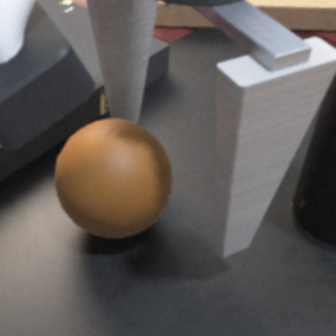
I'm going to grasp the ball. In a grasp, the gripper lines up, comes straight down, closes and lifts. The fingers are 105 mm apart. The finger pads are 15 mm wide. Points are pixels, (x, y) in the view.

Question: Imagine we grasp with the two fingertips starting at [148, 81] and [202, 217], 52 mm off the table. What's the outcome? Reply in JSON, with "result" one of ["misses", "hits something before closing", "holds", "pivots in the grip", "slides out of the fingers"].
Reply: {"result": "misses"}
